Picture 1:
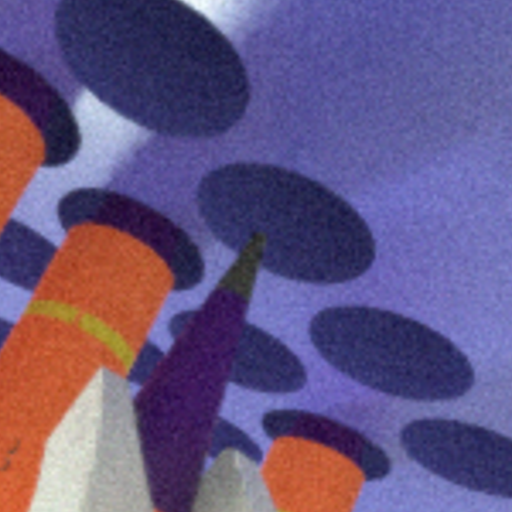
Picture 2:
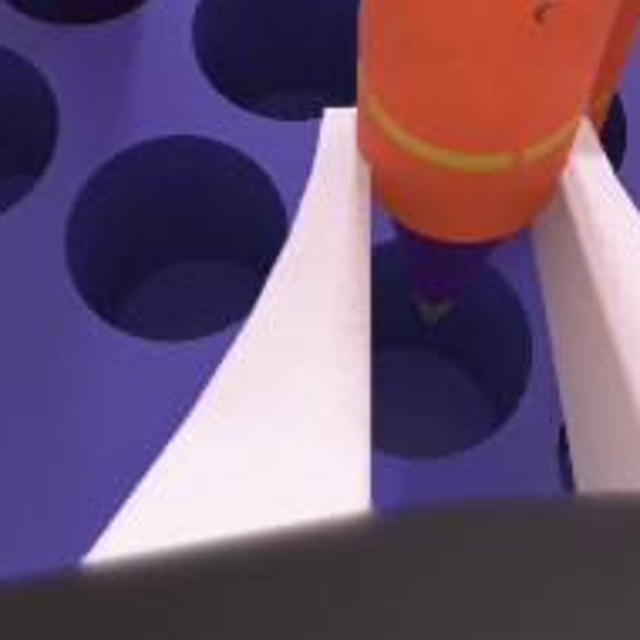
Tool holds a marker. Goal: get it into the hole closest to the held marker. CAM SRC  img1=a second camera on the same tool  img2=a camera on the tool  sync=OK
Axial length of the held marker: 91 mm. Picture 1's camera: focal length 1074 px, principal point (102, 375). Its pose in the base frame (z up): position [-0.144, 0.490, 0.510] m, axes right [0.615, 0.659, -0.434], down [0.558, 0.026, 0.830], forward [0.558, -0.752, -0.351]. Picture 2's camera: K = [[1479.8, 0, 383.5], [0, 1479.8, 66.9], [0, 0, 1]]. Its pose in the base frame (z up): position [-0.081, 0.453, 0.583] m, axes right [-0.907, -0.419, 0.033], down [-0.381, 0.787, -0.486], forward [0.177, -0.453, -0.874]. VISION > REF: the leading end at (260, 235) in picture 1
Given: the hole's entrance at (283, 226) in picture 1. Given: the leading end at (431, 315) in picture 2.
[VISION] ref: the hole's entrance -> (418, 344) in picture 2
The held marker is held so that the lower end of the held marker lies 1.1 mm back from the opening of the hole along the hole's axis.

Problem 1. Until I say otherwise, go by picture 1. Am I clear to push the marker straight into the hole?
Yes. It's lined up and straight, so guide it straight in.
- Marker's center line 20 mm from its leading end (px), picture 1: (195, 371)
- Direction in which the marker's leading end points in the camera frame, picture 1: [0.43, -0.83, 0.35]
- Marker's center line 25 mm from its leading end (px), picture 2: (448, 216)
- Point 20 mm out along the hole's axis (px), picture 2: (430, 271)
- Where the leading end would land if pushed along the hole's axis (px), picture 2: (430, 319)
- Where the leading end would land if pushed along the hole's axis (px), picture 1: (264, 228)
